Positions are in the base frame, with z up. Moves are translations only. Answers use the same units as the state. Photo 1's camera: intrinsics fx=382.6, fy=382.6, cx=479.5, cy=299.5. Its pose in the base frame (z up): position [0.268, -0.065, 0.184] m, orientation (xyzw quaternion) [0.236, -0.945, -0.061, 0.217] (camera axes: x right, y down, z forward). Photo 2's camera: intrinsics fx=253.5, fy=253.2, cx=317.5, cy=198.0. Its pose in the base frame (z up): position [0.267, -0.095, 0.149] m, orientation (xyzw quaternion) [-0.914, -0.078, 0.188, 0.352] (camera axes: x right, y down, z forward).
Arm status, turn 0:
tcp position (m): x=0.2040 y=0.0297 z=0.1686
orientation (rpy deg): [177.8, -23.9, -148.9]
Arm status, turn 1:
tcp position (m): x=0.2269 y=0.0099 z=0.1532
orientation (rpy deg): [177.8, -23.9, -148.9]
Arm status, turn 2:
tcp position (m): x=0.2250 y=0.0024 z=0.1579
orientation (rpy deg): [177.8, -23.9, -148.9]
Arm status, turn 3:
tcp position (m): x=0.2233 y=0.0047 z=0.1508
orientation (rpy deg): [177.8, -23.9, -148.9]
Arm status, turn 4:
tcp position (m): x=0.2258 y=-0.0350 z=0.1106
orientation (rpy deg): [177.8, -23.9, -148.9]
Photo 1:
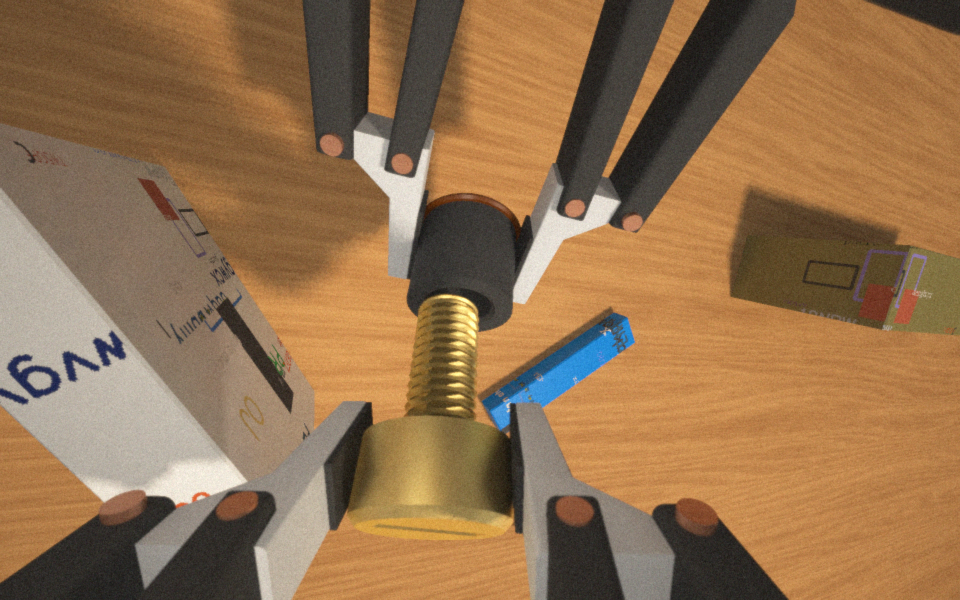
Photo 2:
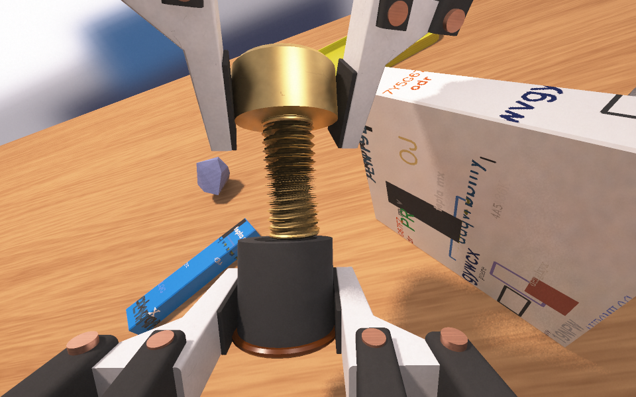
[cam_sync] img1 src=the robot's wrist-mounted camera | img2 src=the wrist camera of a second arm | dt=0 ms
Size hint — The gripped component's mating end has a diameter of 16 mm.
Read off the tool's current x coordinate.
0.2258 m
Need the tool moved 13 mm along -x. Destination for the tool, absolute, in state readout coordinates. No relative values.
x=0.2128 y=-0.0350 z=0.1106
